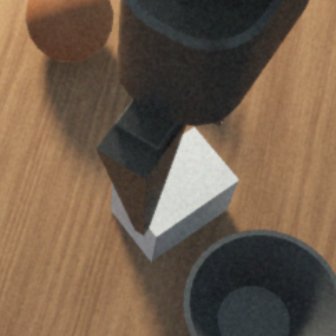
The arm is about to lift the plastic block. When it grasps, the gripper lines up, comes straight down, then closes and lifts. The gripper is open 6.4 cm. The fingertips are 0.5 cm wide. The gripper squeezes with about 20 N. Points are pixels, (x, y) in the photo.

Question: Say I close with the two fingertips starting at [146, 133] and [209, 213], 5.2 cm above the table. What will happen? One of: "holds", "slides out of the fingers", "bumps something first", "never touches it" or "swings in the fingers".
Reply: never touches it
